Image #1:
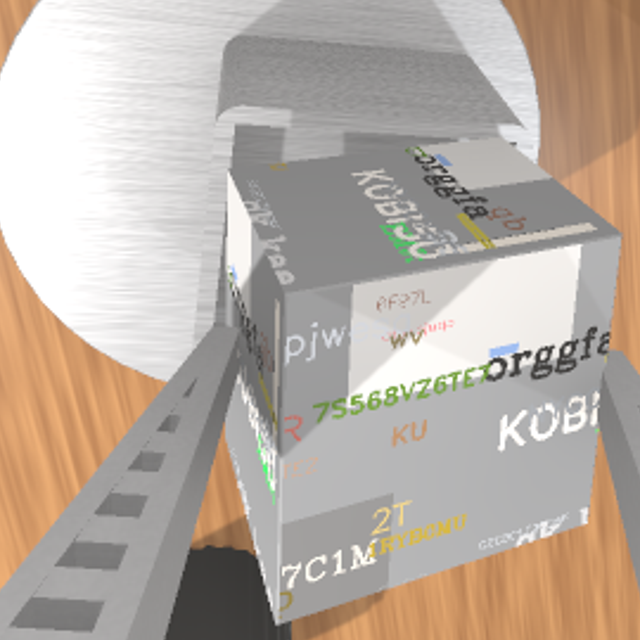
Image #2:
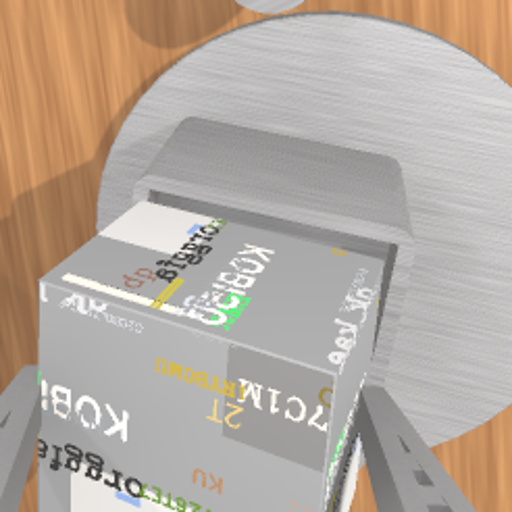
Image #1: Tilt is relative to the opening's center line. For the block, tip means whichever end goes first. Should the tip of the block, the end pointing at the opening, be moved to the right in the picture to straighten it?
Yes
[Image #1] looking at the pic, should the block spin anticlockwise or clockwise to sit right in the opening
clockwise
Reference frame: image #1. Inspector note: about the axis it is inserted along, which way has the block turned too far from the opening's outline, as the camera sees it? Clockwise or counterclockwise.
counterclockwise
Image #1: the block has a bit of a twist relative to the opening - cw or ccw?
ccw
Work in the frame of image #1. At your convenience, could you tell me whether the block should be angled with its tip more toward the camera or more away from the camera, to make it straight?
Away
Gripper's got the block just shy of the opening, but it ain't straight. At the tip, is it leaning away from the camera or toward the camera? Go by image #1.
Toward
